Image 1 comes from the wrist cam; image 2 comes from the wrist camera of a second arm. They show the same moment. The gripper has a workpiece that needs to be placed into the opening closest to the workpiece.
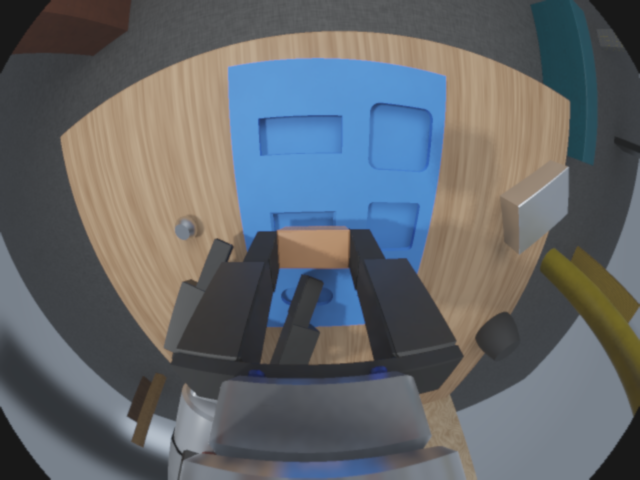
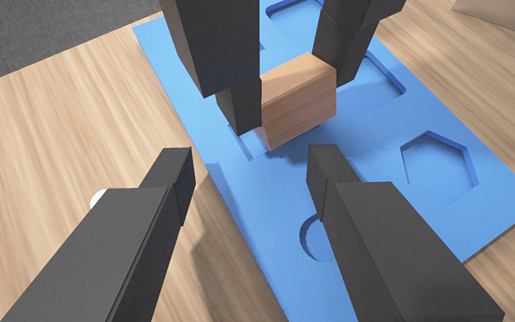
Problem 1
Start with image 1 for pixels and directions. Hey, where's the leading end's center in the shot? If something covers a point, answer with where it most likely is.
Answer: (315, 242)

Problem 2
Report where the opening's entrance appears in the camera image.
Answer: (303, 229)

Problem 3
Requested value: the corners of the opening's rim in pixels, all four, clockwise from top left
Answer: (272, 215), (333, 213), (332, 243), (275, 244)

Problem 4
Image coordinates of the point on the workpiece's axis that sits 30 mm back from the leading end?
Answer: (313, 249)

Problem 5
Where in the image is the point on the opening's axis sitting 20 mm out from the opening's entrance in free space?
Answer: (302, 242)

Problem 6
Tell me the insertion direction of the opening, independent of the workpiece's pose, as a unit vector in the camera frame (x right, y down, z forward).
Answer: [-0.04, -0.49, 0.87]

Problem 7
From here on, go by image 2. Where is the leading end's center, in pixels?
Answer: (292, 122)

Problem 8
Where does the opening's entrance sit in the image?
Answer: (273, 125)

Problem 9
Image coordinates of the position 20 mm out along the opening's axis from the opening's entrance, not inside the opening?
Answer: (275, 106)

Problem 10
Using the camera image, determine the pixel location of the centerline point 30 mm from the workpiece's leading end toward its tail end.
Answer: (286, 79)

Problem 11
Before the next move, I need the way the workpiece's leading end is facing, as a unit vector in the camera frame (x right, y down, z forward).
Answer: [0.21, 0.64, 0.74]

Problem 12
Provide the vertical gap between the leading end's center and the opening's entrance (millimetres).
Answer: 7 mm

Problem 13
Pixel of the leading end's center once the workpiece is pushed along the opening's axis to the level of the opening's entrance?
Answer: (291, 128)

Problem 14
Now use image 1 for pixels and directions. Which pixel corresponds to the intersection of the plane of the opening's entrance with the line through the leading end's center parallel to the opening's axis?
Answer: (315, 237)

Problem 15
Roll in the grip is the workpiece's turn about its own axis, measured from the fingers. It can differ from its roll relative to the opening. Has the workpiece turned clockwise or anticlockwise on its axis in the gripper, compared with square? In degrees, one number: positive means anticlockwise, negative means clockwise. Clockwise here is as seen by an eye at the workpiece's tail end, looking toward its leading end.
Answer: 0

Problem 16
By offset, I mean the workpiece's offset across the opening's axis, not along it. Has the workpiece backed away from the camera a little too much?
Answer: Yes

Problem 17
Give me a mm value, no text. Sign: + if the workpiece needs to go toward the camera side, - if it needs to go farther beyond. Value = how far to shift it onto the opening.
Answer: 7

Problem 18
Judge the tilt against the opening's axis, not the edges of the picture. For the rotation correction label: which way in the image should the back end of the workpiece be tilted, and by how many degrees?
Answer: Right, 4°

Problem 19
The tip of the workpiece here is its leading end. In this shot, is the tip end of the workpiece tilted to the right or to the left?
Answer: It's tilted to the right.

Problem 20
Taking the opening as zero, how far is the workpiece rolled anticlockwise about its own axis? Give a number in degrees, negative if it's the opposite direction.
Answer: 0

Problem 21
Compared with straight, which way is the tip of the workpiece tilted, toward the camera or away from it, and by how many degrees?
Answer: Away from the camera, 21°

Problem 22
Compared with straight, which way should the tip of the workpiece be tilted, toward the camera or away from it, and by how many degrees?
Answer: Toward the camera, 21°

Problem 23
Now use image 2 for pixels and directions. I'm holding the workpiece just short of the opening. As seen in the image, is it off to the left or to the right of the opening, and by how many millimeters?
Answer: To the right, 11 mm

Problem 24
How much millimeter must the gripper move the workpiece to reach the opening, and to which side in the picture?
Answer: 11 mm to the left

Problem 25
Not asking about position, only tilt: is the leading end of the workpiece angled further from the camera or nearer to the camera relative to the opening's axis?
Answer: Nearer

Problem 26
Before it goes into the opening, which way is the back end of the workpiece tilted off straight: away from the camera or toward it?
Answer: The back end is tilted 14° away from the camera.
